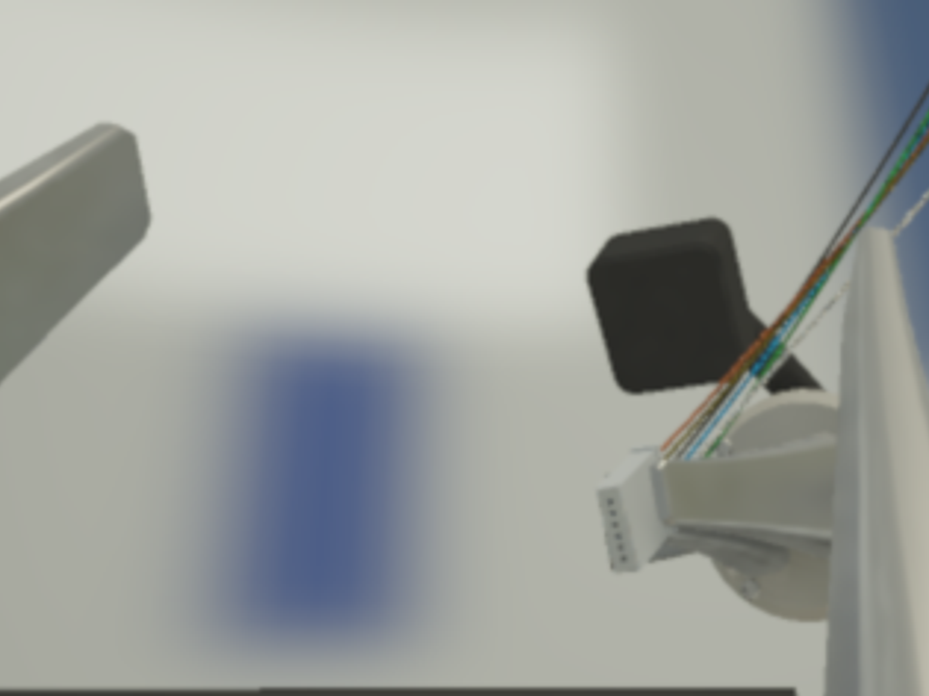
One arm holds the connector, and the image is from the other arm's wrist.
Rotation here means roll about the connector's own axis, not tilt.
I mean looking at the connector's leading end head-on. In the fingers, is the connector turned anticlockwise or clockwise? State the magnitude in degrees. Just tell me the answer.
Clockwise, 5.9 degrees
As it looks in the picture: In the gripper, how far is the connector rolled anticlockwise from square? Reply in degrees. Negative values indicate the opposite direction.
-5.9
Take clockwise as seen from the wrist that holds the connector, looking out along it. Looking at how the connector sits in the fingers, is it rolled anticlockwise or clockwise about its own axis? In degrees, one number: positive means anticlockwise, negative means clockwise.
5.9
